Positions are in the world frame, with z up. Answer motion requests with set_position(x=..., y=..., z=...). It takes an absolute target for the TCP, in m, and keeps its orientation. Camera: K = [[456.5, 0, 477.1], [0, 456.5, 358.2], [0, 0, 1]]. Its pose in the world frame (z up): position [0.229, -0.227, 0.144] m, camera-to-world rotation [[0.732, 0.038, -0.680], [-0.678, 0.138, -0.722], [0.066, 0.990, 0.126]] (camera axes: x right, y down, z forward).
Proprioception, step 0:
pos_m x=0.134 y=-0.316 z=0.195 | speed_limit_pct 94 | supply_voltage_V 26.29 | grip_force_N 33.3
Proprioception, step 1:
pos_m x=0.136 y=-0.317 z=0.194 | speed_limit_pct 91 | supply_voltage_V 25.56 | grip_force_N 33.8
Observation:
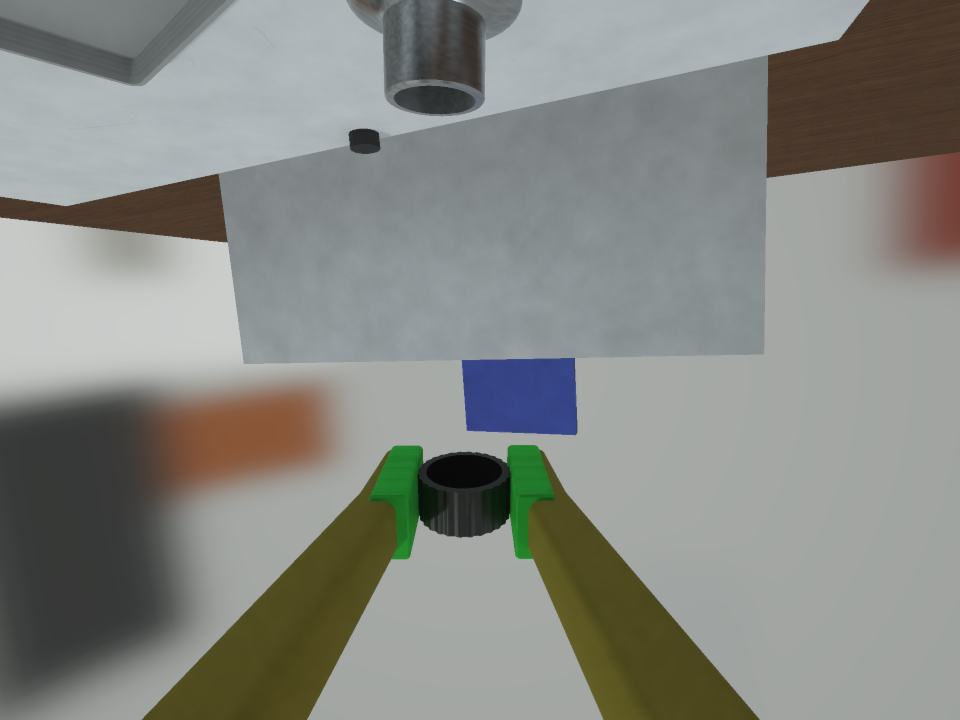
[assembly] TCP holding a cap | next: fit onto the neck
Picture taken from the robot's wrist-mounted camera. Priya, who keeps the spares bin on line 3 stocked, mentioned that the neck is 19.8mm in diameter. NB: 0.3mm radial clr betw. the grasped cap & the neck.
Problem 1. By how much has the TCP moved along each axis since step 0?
x=0.002 y=-0.001 z=-0.001

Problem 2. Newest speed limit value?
91%

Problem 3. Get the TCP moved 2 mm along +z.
set_position(x=0.136, y=-0.317, z=0.196)
